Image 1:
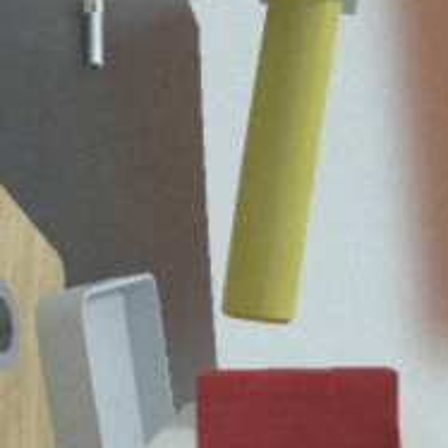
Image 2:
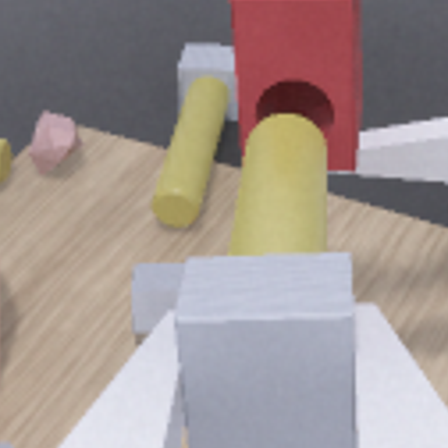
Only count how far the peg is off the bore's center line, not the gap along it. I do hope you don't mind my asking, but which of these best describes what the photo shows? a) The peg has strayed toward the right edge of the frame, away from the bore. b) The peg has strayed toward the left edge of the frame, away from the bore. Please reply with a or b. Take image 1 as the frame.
b

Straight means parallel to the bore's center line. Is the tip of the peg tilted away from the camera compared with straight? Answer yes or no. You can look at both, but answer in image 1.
yes

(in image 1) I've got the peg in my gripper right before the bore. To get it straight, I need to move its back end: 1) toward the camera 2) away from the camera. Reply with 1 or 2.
2

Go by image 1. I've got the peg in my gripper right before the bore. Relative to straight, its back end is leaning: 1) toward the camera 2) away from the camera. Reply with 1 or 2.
1

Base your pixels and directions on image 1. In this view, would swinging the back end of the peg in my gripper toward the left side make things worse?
No
